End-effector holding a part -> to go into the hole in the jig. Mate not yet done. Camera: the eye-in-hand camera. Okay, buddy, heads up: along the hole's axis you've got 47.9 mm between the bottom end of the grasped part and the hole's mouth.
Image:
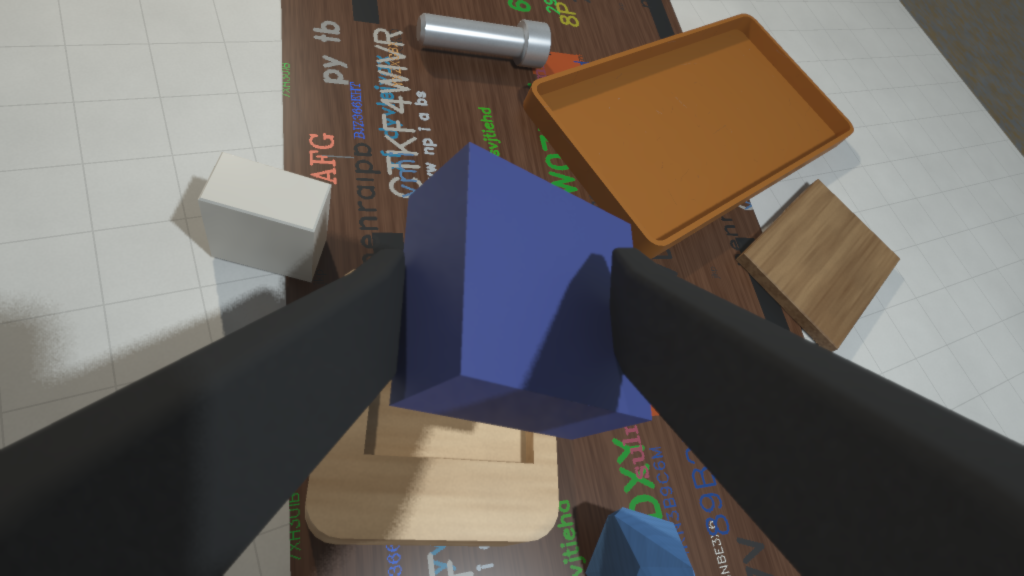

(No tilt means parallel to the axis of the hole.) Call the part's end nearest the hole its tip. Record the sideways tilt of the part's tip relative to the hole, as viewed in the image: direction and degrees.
Left, 21°

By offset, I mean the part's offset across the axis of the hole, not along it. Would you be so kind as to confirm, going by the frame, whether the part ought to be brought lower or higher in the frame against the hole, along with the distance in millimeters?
Higher, 1.8 mm

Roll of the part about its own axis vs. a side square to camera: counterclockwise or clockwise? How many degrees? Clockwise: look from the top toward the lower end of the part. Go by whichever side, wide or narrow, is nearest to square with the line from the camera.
Clockwise, 36°

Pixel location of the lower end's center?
[491, 320]

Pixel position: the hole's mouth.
[455, 375]

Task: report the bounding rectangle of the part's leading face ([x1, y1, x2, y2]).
[388, 196, 571, 439]

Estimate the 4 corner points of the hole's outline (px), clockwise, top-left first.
[380, 291], [530, 311], [534, 463], [363, 454]

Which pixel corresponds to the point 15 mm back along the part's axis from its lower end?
[532, 299]

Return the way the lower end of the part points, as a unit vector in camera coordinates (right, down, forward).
[-0.63, 0.35, 0.69]

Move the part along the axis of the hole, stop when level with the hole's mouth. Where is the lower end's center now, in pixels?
[447, 380]
